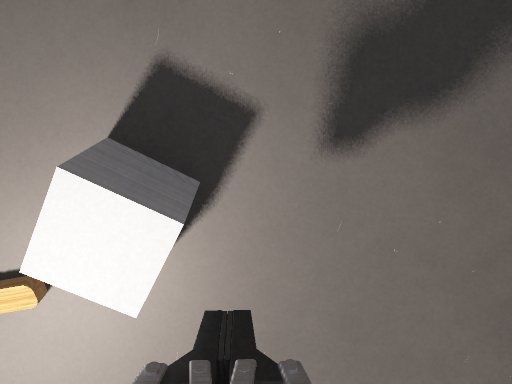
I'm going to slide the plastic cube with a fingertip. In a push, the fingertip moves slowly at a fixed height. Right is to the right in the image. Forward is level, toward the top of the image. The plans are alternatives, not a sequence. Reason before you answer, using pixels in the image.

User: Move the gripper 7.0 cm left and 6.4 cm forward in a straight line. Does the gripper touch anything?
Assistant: Path of the gripper's tip: [228, 332] to [23, 188]
Height above the table: 9.2 cm to 9.2 cm
Nothing is in the way.
Answer: No

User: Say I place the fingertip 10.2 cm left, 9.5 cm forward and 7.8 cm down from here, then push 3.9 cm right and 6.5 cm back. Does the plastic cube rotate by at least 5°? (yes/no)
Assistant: Center of mass: [120, 221]
Path: [36, 82] to [126, 198]
Looking along the push, its line passes 0.3 cm left of the center of mass.
The fingertip meets that side 31° from head-on, so it slides along it, and the force ends up left of the center of mass.
That turns it clockwise.
Answer: yes
